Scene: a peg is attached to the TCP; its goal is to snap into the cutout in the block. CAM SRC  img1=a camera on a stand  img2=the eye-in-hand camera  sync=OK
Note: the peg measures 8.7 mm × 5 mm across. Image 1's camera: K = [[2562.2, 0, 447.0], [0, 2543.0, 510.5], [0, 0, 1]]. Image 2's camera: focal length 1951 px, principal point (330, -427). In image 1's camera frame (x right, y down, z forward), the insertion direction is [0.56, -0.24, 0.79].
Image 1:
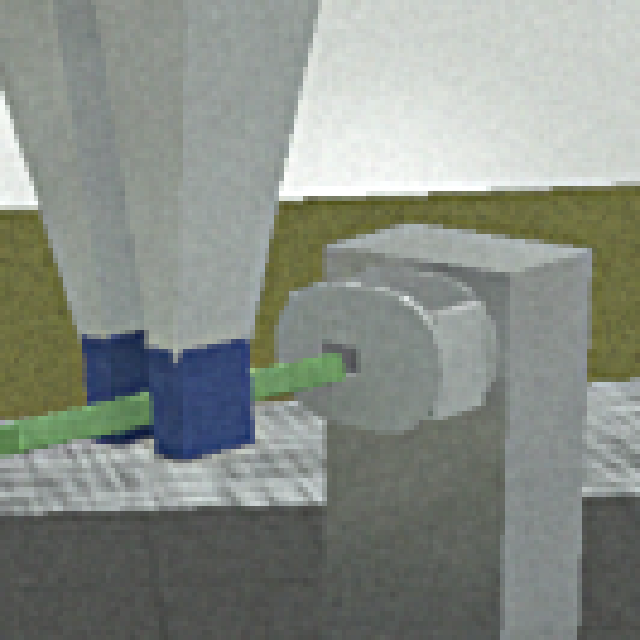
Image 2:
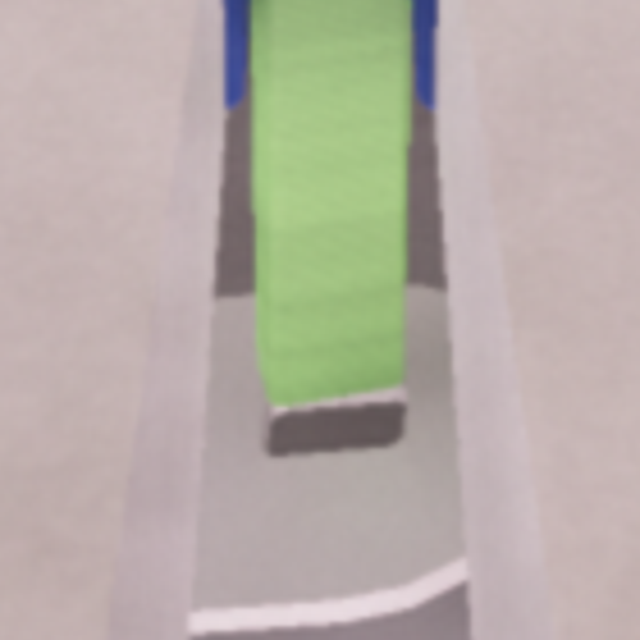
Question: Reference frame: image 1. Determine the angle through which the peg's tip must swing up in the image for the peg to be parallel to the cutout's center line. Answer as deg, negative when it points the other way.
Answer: 4
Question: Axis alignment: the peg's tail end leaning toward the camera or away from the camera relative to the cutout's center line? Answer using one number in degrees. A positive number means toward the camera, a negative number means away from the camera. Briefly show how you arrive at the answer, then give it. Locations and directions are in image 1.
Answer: If it were straight, the peg would be seen about 39° from end-on
It's seen about 49° from end-on
Its tail end leans 49 - 39 = 10° away from the camera, so its tip points toward the camera
Answer: -10
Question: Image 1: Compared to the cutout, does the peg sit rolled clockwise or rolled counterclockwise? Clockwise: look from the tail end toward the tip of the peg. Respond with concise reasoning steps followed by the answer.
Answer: Across its tip, its midline runs from (327, 357) to (331, 379)
Matched to the cutout, that would run from (329, 357) to (329, 379)
So it's rolled about 17° counterclockwise
Answer: Counterclockwise
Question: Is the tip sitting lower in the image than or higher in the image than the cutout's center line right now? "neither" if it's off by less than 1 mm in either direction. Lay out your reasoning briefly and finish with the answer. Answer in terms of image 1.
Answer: Tip at (329, 368), cutout at (336, 358)
Gap along the axis ≈ 2.1 mm
Pushed straight in, it lands at (336, 366)
Its miss has a component of 7.6 px down in the image
Scale that way ≈ 5.63 px/mm
Offset = 7.6 / 5.63 = 1.3 mm
Answer: Lower
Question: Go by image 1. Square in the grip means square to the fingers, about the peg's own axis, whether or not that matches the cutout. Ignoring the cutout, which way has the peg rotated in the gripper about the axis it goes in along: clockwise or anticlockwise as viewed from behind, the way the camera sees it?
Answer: anticlockwise
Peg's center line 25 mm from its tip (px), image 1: (221, 392)
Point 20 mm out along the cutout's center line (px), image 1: (266, 380)
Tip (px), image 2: (330, 374)
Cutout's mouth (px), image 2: (334, 418)
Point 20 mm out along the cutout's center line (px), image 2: (273, 154)
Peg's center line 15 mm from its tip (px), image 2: (330, 177)
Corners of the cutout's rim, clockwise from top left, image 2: (267, 392), (407, 380), (404, 445), (258, 458)
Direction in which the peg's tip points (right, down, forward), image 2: [0.00, 0.94, 0.35]
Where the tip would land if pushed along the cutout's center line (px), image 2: (336, 400)
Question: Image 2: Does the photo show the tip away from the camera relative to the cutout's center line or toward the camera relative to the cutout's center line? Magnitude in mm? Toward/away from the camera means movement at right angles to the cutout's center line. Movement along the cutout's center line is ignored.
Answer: Away, 1.4 mm
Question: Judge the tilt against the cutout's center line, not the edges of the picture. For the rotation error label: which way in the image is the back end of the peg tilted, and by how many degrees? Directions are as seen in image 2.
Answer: Right, 10°
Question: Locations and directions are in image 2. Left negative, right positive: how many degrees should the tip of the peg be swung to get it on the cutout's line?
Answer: 10°
